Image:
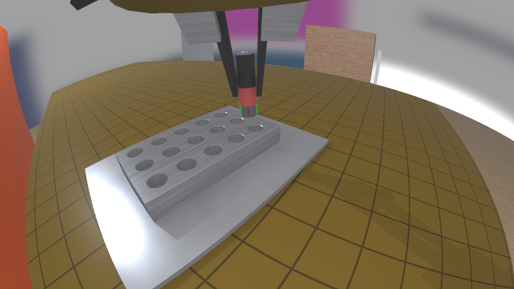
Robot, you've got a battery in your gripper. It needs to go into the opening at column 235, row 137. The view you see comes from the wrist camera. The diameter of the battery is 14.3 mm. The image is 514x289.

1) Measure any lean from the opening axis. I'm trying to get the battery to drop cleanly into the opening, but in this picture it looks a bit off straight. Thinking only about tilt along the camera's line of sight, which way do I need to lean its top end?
Away from the camera

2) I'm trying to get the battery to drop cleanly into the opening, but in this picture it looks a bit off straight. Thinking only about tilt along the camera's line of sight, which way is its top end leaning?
Toward the camera

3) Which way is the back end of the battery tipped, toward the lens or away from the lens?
Toward the lens

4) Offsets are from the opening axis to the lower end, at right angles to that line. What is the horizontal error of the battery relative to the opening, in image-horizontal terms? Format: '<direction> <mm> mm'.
right 12 mm

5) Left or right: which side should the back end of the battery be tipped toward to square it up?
Right

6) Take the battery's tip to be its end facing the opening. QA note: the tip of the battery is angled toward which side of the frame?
Right

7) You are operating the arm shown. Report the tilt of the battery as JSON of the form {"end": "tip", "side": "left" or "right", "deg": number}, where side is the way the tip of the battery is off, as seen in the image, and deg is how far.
{"end": "tip", "side": "right", "deg": 3}
